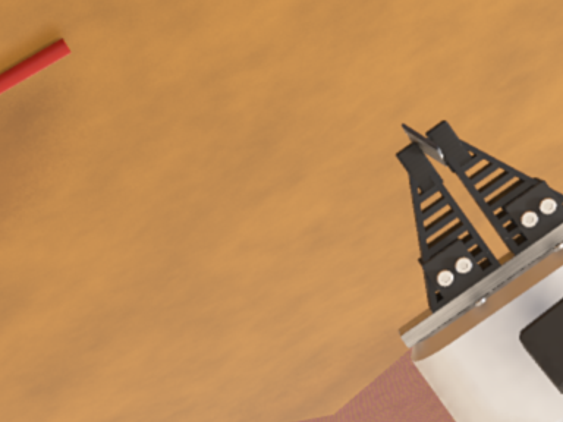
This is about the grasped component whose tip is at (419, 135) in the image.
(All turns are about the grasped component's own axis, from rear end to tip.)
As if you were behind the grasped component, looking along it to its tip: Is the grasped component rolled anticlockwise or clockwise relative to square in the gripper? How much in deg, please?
20 degrees clockwise
